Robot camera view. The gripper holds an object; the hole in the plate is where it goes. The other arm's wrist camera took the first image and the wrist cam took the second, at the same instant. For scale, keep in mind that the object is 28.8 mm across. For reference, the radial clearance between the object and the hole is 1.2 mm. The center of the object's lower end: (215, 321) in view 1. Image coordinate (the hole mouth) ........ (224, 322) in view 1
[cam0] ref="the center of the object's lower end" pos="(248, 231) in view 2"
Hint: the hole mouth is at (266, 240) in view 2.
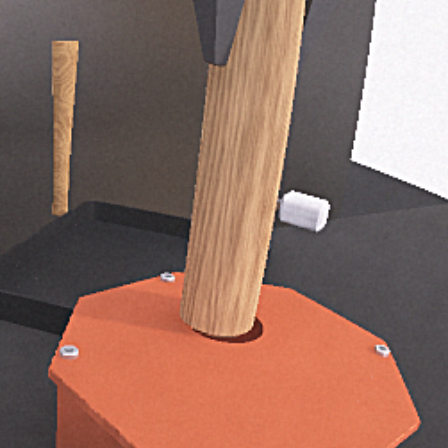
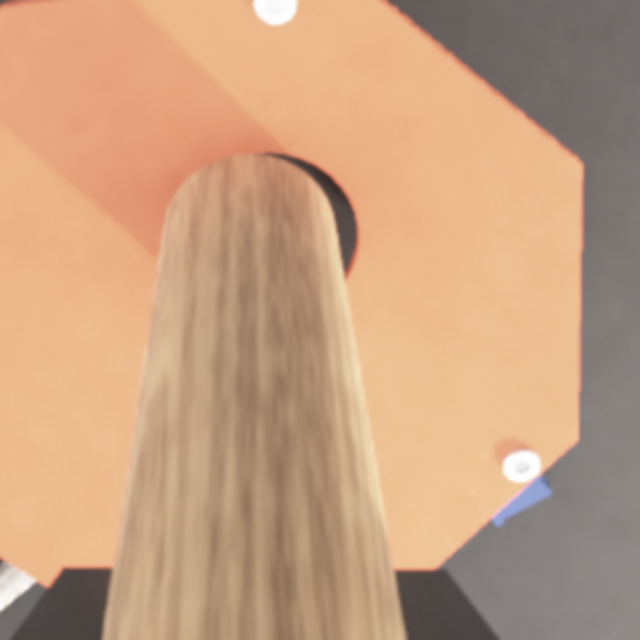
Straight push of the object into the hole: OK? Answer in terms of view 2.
Not yet. Move the object 3.0 mm right and 1.8 mm to the far side. Then guide it straight in.
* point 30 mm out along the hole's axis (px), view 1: (237, 250)
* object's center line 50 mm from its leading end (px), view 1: (235, 197)
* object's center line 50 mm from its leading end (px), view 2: (249, 369)
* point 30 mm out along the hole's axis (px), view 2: (269, 316)
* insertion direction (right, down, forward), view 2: [0.07, -0.47, 0.88]
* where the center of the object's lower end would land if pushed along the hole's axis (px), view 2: (248, 231)
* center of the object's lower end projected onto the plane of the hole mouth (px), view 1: (215, 321)
